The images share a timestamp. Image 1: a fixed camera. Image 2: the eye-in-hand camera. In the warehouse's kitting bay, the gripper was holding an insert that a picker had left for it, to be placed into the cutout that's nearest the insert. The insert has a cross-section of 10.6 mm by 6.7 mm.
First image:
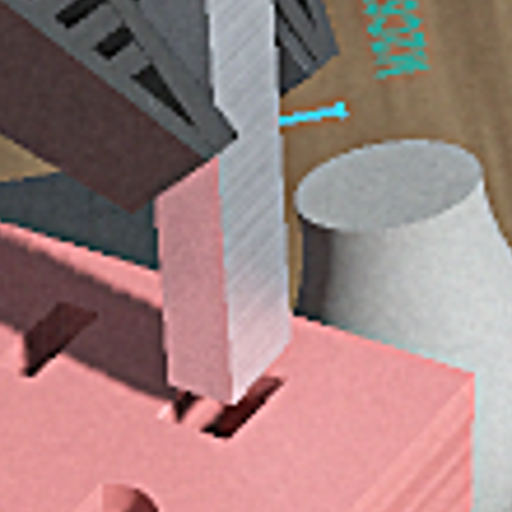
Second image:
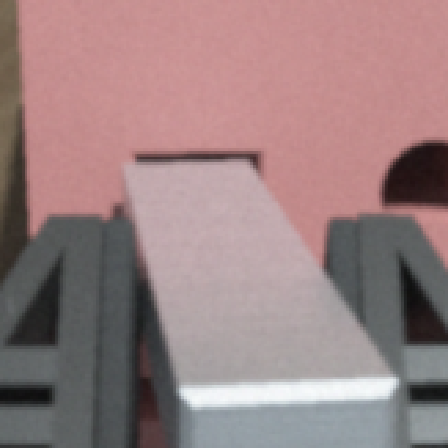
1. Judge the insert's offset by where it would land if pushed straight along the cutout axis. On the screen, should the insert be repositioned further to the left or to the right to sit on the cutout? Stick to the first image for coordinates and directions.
It should be repositioned further to the left.
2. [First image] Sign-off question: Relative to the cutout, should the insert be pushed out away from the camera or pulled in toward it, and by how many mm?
In toward the camera, 1 mm
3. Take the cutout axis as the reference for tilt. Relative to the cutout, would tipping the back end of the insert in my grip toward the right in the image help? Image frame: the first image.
Yes
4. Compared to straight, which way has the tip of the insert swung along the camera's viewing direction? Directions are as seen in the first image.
Away from the camera
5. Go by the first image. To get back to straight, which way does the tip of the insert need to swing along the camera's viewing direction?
Toward the camera
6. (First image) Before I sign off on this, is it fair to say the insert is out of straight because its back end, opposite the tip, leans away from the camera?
No
